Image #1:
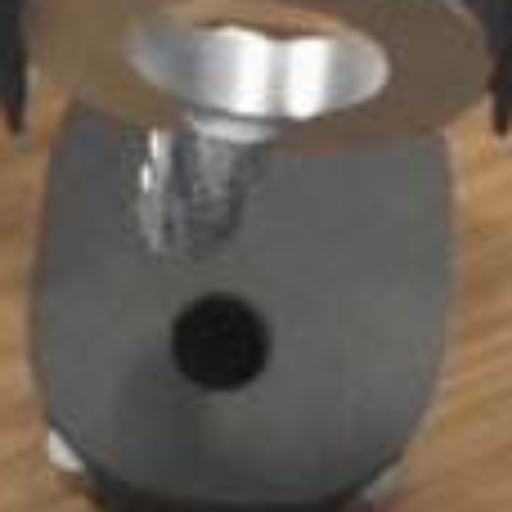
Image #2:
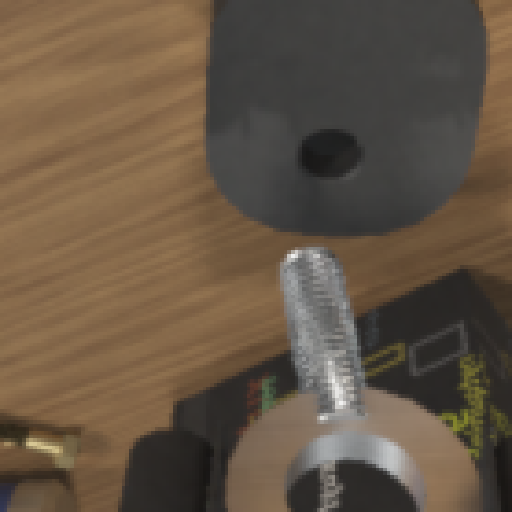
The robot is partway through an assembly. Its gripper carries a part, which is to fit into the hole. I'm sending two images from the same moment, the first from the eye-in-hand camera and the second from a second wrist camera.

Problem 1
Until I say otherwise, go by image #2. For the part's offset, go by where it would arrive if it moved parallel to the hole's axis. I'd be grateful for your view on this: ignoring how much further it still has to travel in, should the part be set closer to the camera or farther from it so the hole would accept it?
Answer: farther

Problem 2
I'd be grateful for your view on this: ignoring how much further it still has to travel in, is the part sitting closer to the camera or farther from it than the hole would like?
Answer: closer

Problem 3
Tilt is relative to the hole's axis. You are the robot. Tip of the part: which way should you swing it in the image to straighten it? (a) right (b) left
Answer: a

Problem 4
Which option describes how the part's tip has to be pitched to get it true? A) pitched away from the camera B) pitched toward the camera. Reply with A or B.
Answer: A

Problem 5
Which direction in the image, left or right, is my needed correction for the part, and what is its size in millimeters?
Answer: Right, 3.5 mm

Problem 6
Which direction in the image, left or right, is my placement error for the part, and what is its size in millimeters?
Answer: Left, 3.5 mm
